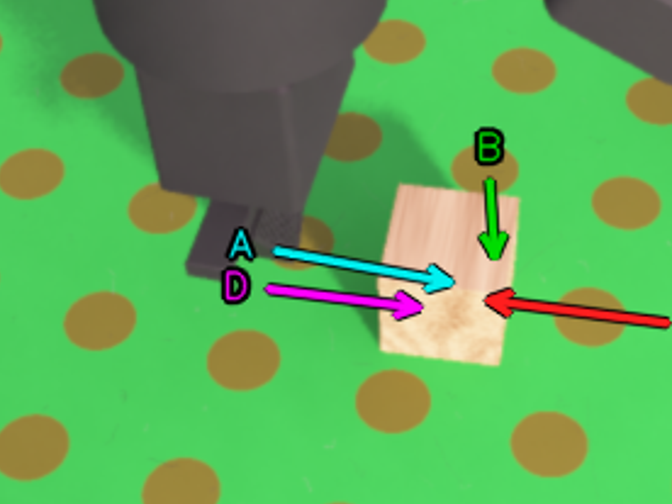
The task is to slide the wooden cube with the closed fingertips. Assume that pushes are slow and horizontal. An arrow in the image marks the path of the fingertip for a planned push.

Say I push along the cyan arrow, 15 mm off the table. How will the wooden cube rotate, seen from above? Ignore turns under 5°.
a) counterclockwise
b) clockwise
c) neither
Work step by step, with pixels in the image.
The push goes from [276, 250] to [448, 282].
In the image, it goes mostly right.
The center of mass is at [449, 275]. Projected to the push's height, it's at [449, 282].
The push's line passes through the center of mass.
Pushing right, through the center of mass, slides it with almost no turn.
Answer: c
